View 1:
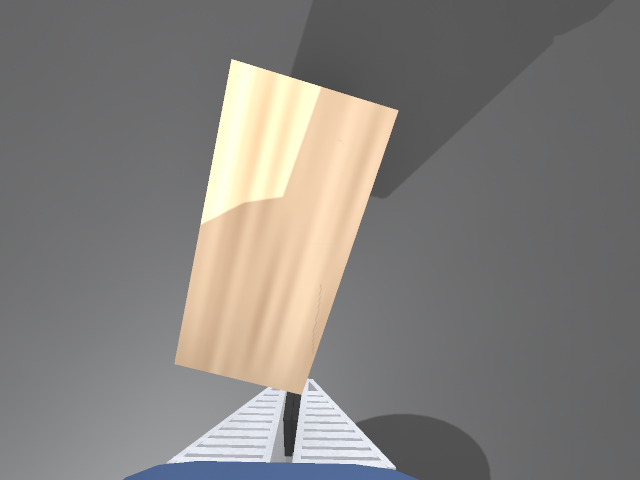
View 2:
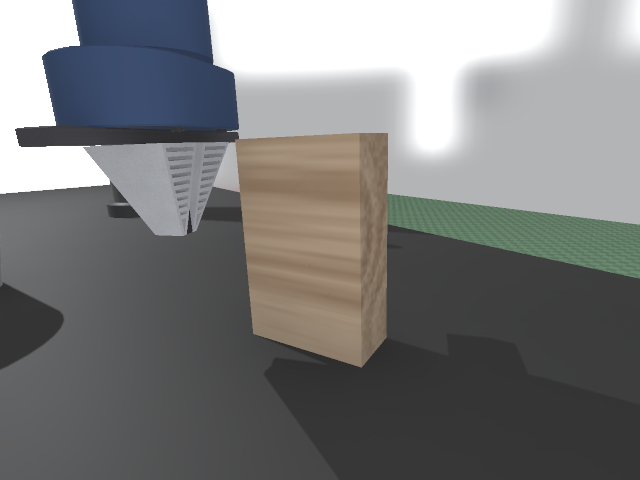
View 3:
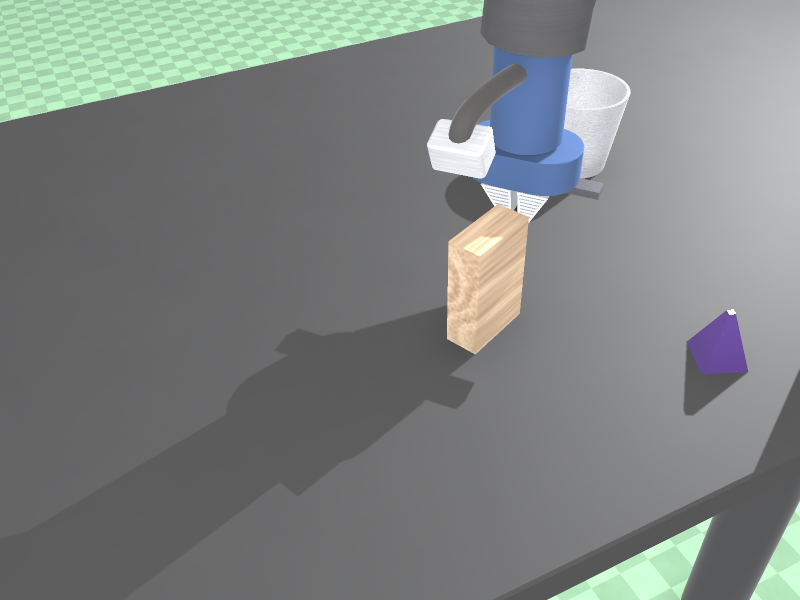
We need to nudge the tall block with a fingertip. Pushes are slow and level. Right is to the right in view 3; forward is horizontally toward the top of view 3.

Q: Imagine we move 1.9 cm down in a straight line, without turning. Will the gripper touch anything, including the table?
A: No.
